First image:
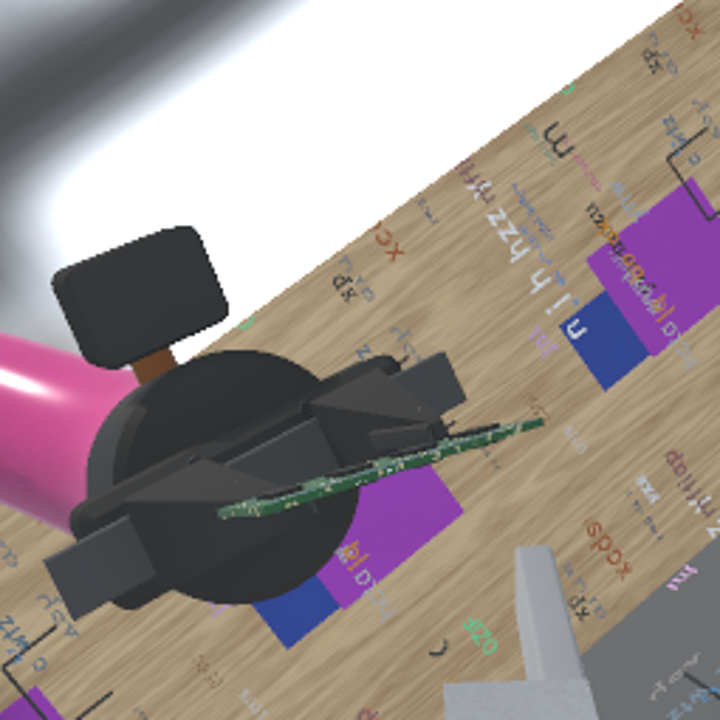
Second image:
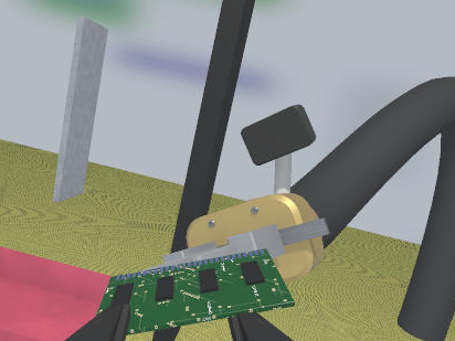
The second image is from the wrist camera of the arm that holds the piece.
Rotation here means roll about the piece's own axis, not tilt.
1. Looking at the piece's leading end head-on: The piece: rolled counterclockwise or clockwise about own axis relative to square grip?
clockwise
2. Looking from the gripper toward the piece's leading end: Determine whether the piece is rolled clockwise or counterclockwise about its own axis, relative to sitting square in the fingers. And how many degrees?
11 degrees counterclockwise
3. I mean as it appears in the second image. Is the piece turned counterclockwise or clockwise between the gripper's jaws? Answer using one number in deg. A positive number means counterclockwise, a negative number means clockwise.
11
